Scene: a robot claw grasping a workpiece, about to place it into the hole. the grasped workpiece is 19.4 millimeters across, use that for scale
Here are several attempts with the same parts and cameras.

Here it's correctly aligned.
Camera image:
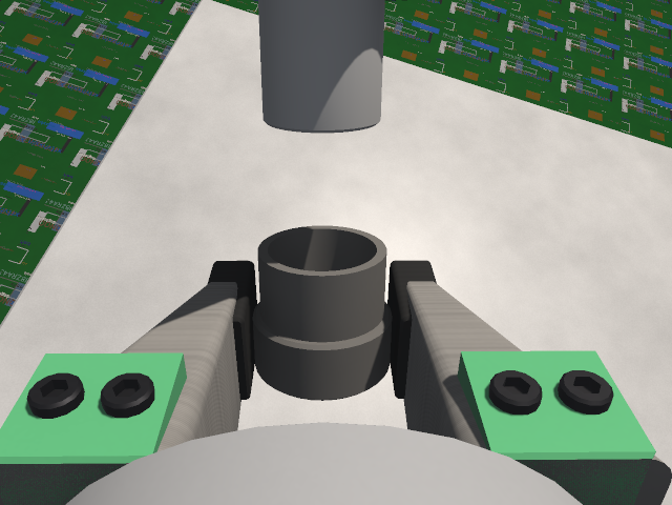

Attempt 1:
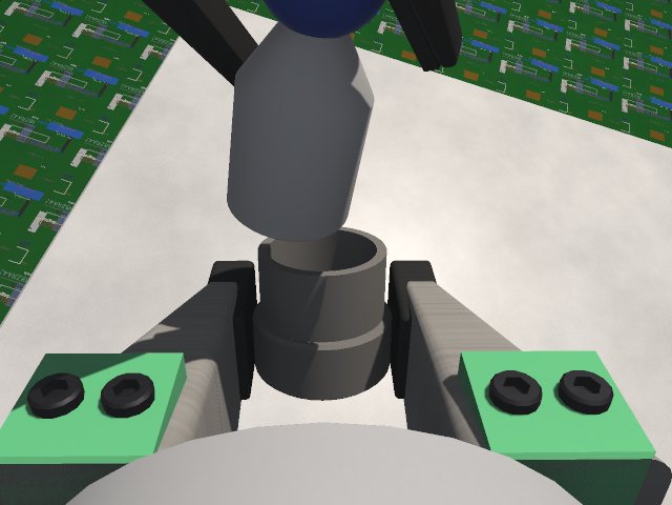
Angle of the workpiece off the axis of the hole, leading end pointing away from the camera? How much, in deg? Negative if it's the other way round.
16.9
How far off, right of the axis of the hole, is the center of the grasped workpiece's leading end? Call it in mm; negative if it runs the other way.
-5.7
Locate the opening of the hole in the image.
[322, 248]
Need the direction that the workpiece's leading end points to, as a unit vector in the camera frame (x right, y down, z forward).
[-0.17, 0.76, 0.63]

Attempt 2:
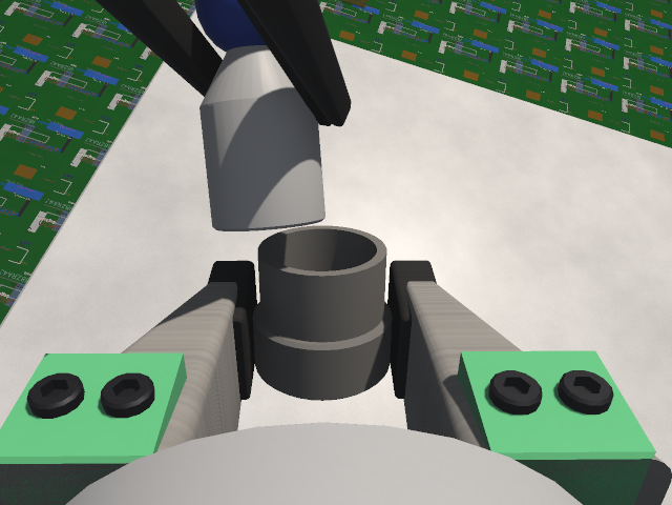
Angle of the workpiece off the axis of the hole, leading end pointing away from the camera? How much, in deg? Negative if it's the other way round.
-14.8
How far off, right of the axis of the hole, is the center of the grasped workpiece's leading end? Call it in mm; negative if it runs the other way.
-9.2
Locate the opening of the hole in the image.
[322, 248]
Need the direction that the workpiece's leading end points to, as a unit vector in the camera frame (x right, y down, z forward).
[0.08, 0.99, 0.15]
